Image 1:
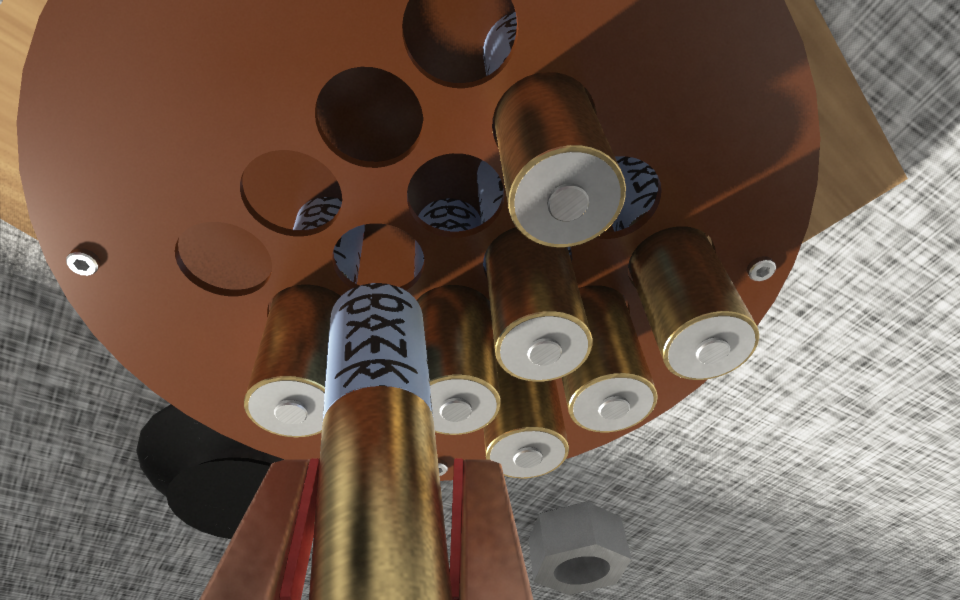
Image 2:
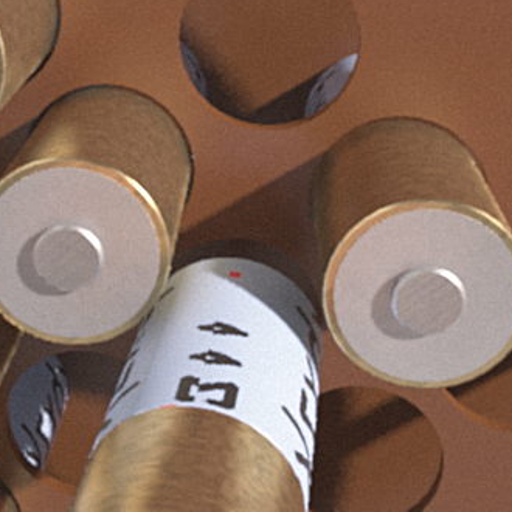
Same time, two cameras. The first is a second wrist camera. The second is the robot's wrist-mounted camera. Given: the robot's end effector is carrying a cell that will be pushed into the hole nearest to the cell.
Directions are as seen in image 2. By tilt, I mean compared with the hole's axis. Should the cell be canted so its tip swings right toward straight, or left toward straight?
Left
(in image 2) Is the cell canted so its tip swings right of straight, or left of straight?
Right
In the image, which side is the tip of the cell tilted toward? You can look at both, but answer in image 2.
Right
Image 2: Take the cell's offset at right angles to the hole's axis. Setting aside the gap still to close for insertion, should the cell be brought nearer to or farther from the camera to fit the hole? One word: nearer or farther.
farther
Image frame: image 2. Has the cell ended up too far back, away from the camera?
No
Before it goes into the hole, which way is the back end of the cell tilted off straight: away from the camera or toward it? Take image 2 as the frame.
The back end is tilted 4° away from the camera.
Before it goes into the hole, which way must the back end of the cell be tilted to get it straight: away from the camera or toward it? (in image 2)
The back end must be tilted 4° toward the camera.
